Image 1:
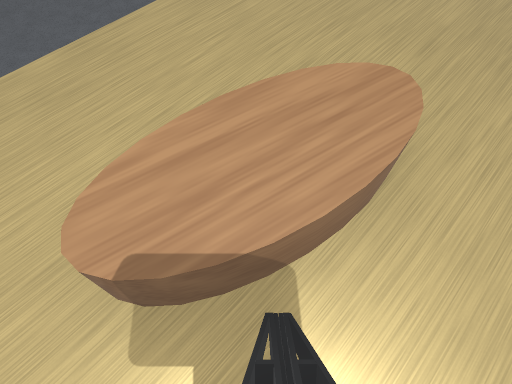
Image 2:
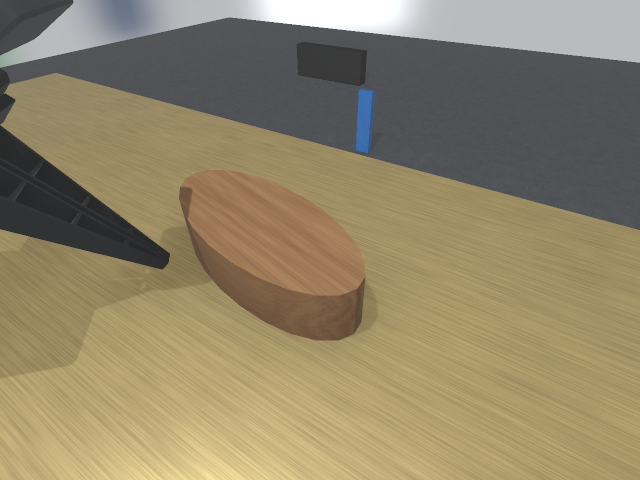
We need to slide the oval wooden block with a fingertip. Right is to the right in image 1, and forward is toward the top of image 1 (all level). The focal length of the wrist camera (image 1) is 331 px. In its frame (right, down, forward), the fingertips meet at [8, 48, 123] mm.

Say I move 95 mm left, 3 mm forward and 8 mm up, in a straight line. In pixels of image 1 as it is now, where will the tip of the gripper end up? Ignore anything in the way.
[7, 306]

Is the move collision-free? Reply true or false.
true

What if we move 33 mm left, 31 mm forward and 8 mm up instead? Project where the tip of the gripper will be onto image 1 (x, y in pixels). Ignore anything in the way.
[192, 235]
